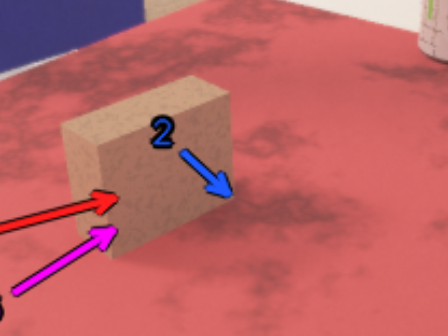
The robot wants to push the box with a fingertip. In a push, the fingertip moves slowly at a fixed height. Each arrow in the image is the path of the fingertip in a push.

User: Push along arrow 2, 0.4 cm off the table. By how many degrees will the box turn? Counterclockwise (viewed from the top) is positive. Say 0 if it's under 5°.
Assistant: -40
